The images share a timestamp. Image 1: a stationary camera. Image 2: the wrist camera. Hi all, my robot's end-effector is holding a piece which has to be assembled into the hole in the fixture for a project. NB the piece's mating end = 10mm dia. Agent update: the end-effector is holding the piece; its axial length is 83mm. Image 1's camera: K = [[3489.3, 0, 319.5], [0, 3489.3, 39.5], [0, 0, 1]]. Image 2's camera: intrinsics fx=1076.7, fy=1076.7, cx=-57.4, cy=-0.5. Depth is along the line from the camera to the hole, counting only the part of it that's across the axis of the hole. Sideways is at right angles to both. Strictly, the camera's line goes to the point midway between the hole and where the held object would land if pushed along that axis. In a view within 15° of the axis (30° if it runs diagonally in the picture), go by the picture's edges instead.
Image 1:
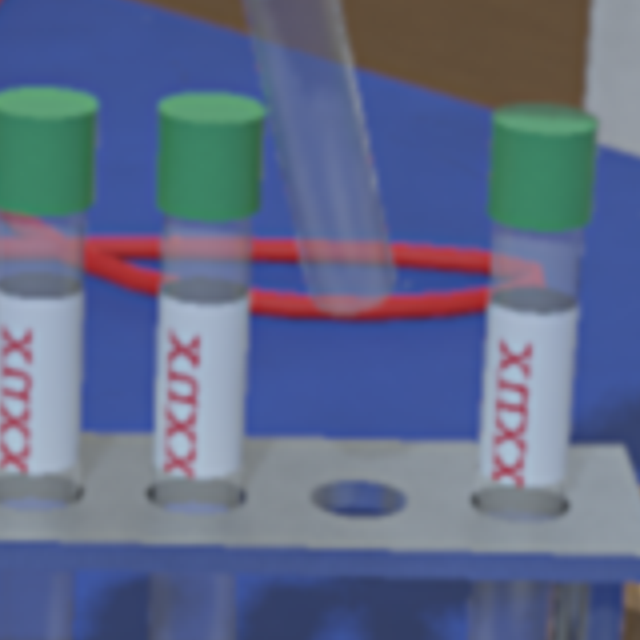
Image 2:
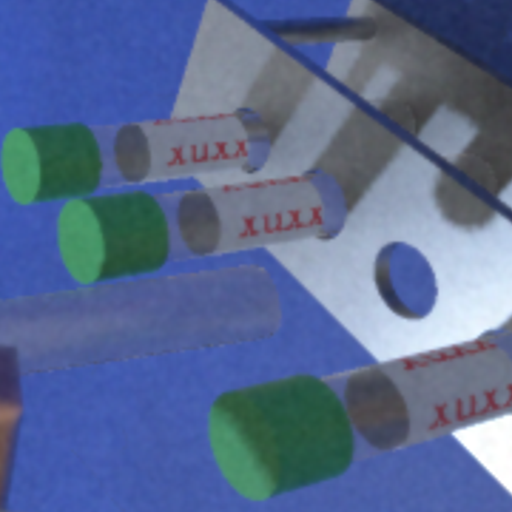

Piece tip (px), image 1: (353, 292)
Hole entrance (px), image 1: (358, 498)
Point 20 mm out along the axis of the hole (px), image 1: (367, 334)
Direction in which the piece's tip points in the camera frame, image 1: [0.19, 0.87, 0.45]
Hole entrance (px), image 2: (404, 280)
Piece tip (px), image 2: (266, 300)
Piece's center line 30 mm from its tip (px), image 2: (57, 330)
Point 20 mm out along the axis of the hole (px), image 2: (303, 301)
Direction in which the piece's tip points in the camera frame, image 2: [0.99, -0.10, 0.14]
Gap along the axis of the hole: 25.1 mm
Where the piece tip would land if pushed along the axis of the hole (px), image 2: (394, 274)
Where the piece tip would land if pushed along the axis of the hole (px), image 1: (342, 499)
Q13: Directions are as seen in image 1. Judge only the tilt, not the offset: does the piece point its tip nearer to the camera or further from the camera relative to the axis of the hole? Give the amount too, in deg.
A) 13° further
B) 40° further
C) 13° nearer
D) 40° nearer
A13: A
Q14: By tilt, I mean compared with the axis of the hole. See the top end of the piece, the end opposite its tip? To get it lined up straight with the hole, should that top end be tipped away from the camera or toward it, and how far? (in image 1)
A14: Away from the camera, 13 degrees.
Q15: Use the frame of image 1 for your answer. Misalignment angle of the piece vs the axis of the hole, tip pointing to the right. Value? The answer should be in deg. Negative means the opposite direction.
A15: +13
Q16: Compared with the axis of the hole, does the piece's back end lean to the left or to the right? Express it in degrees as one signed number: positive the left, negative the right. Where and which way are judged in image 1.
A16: +13
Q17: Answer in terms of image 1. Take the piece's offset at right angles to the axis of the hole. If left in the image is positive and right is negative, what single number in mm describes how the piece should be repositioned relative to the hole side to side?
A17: -1.8 mm
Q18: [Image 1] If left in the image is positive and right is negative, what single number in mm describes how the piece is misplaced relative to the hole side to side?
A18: +1.8 mm
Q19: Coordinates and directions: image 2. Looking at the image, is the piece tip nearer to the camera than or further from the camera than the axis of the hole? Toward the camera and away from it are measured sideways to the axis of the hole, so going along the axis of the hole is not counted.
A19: Further
